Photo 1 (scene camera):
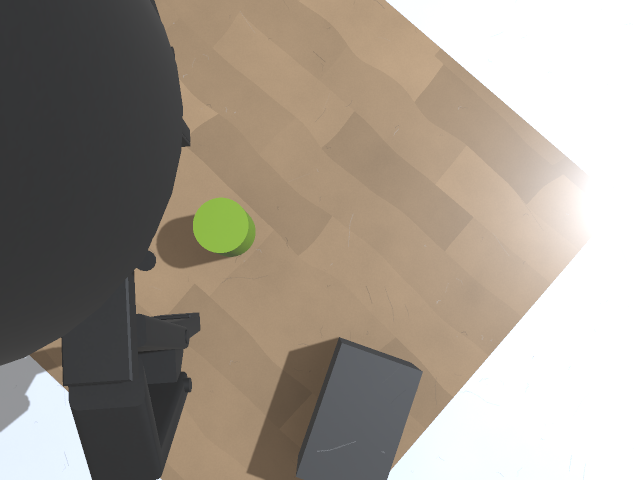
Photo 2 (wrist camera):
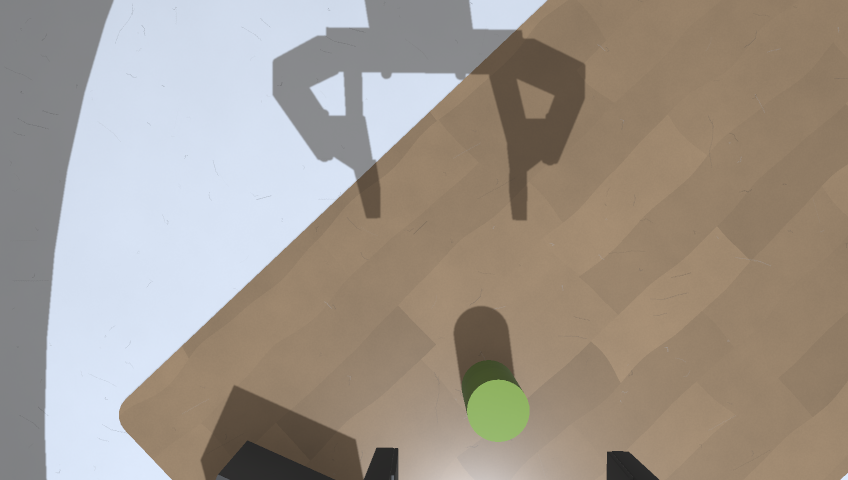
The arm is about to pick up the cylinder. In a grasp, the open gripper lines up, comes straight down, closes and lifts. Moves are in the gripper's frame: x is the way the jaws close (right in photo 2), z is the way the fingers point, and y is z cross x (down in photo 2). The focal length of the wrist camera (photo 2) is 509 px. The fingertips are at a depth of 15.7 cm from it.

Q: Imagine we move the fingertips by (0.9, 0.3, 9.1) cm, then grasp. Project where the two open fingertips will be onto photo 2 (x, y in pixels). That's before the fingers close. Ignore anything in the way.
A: (427, 389) and (558, 391)

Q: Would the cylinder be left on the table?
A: No.
